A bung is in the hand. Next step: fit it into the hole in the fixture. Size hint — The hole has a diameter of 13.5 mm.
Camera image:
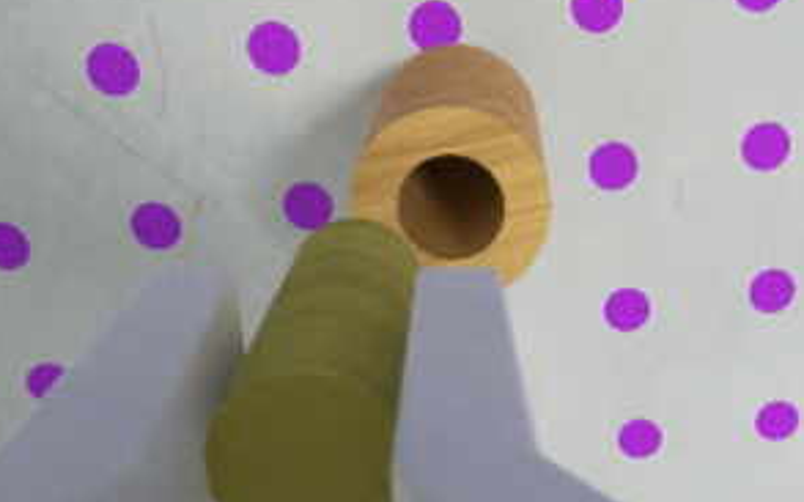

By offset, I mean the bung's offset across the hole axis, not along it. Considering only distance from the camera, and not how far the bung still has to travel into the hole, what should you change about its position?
Move it farther from the camera

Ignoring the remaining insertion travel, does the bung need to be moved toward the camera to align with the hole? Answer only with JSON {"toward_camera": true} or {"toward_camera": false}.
{"toward_camera": false}

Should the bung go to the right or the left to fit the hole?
It should go to the right.

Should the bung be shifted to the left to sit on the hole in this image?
No

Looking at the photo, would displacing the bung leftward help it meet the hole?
No
